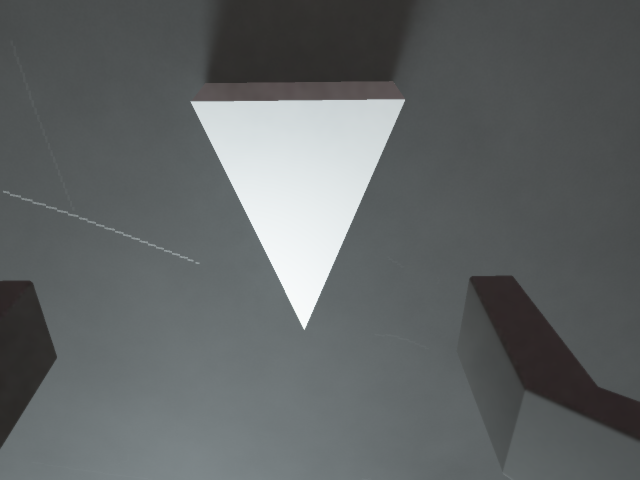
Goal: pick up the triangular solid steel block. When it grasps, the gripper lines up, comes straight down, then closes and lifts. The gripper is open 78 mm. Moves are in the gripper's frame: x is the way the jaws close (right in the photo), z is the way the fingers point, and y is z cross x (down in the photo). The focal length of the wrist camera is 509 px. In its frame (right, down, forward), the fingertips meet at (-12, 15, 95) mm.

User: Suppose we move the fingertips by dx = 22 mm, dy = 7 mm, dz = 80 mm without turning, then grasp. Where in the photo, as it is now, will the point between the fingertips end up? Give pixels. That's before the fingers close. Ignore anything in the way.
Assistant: (345, 184)

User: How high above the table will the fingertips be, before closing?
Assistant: 15 mm

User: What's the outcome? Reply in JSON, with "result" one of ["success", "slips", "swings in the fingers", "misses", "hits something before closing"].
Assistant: {"result": "success"}

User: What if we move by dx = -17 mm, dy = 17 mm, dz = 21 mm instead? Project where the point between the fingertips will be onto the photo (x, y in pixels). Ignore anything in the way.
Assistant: (197, 321)
